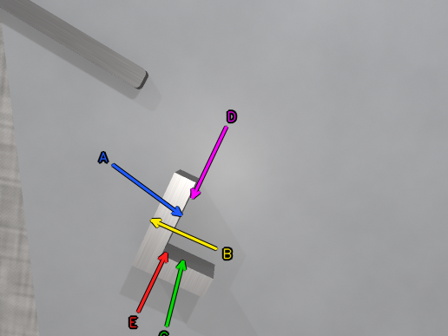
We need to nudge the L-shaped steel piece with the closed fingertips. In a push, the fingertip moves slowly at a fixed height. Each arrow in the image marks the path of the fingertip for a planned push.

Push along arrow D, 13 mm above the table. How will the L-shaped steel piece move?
It slides along with almost no turn.
